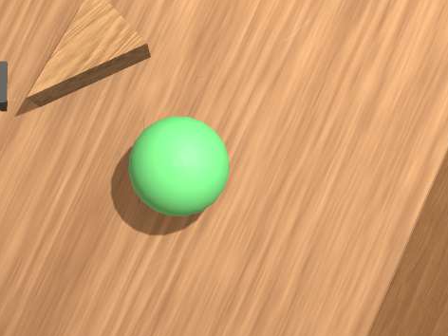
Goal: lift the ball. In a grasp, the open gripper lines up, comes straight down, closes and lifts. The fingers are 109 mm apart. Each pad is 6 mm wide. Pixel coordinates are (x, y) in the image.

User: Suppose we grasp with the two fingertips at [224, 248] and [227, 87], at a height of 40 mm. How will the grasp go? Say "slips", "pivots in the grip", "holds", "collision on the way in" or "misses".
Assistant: slips
